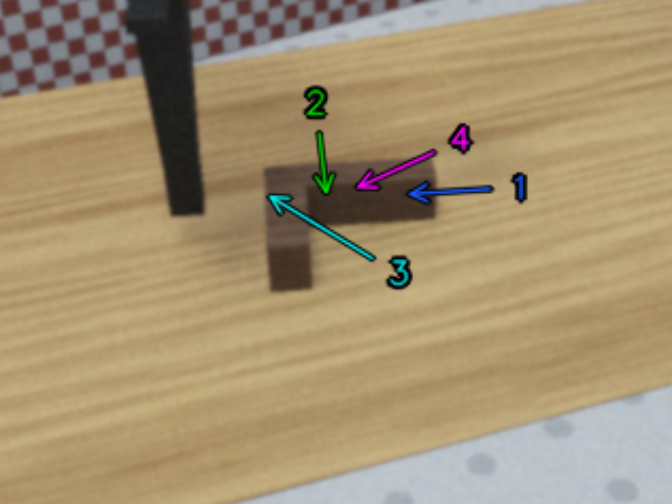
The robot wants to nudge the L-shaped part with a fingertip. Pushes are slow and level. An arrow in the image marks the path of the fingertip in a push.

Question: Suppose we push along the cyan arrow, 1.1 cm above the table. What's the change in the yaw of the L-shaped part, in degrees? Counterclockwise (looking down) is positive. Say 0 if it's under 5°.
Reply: -35
